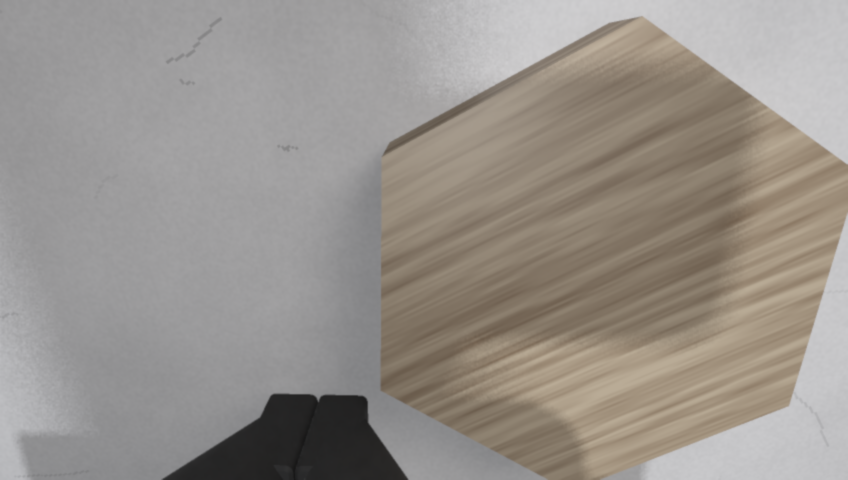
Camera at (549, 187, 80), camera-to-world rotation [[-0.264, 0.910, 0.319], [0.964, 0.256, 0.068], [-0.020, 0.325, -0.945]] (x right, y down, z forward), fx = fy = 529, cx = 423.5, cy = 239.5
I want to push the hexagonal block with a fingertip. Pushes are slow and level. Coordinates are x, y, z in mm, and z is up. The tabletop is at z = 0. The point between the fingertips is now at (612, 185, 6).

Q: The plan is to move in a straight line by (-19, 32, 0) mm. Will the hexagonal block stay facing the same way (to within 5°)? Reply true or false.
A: false
